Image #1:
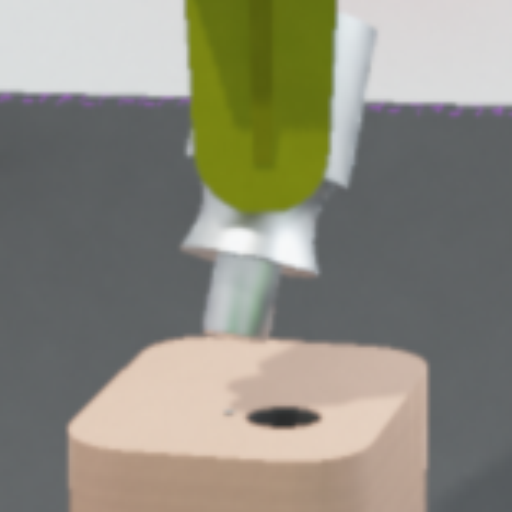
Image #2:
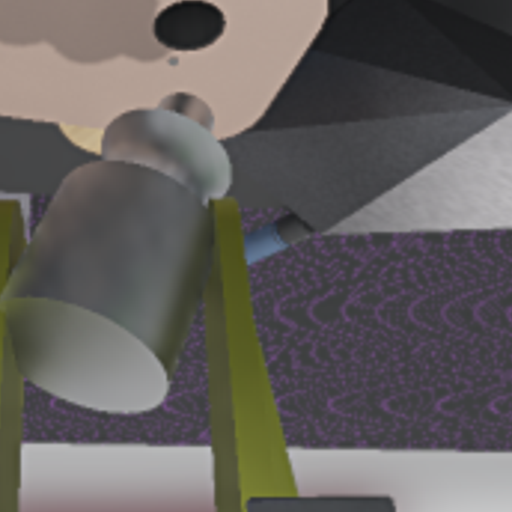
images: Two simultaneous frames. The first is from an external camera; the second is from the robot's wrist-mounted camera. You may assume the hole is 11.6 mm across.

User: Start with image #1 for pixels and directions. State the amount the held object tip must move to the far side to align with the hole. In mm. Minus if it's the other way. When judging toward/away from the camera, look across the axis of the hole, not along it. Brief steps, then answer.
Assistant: Image #1: tip at (234, 337), hole at (283, 417)
Image #2: tip at (186, 116), hole at (189, 26)
Let g be the gap along the axis, d the offset away from image #1's camera, and s the offset to the right in image #1
s ≈ -7.8 mm
In image #1 it looks 12.9 mm out along the axis: 0.96 g + 0.29 d = 12.9
In image #2 it looks -1.6 mm across the axis (right is positive): -0.99 d + 0.12 s = -1.6
Solving: g = 13.2 mm, d = 0.7 mm
Answer: -0.7

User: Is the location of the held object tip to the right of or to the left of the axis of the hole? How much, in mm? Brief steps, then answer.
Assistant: Tip at (234, 337), hole at (283, 417)
Gap along the axis ≈ 13.3 mm
Pushed straight in, it lands at (235, 416)
Its miss has a component of 48.3 px left
Scale that way ≈ 6.17 px/mm
Offset = 48.3 / 6.17 = 7.8 mm
Answer: 7.8 mm left

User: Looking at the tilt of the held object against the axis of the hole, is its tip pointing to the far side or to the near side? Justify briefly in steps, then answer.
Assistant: If it were straight, the held object would be seen about 74° from end-on
It's seen about 95° from end-on
Its tail end leans 95 - 74 = 21° to the far side, so its tip points to the near side
Answer: Near side

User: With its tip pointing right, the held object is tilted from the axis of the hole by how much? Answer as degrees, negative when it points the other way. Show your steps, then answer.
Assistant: Tip at (234, 337)
10 mm back along its center line: (246, 276)
If it were straight, that would be at (234, 276)
The difference has a component of 12.4 px right
At about 6.22 px/mm, that's 12.4 / 6.22 = 2.0 mm
Its tail end leans asin(2.0 / 10) = 12° that way, so its tip points left
Answer: -12

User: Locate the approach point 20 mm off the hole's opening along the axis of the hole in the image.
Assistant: (283, 297)

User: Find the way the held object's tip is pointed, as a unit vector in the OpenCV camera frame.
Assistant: [-0.19, 0.98, -0.05]

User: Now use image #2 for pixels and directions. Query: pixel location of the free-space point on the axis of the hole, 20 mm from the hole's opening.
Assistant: (195, 120)

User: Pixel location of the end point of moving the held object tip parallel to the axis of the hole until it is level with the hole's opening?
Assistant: (182, 57)
